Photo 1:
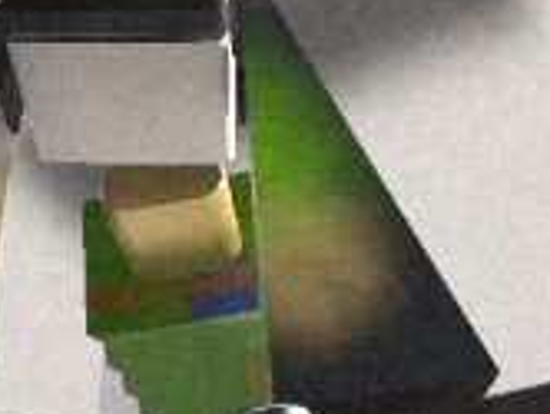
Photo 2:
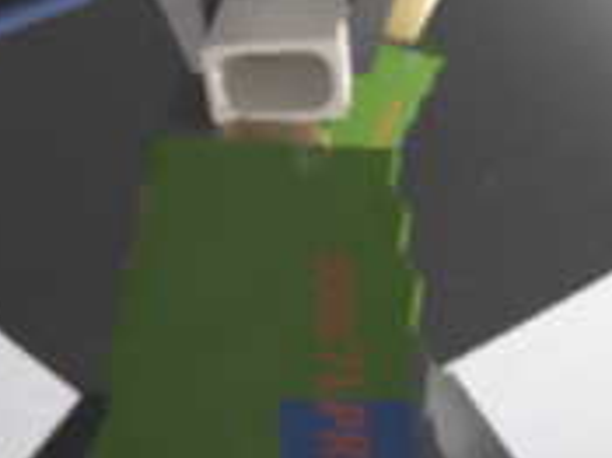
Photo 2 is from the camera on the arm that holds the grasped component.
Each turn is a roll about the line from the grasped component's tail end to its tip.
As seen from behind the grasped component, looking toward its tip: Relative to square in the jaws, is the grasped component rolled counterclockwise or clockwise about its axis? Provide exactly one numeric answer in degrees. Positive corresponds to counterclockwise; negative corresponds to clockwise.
-9

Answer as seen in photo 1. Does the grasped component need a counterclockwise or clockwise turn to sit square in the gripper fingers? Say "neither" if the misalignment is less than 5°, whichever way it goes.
Clockwise

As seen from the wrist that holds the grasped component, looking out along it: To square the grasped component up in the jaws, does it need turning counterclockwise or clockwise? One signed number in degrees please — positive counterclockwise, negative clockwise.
9

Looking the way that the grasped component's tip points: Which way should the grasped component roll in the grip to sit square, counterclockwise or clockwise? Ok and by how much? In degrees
9° counterclockwise
